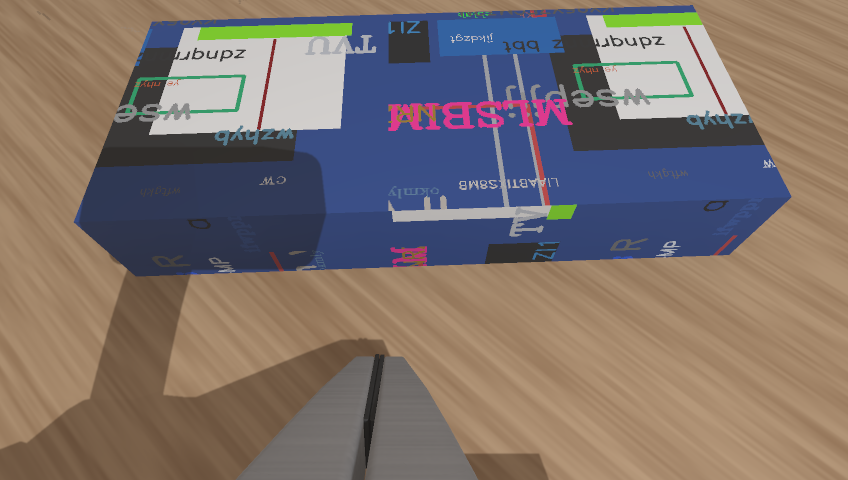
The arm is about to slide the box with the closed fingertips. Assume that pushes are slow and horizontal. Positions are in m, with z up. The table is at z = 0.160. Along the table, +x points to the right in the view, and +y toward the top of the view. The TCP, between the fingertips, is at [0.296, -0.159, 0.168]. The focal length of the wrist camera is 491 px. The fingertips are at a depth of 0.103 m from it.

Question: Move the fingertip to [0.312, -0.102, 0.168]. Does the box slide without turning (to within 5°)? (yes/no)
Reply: no
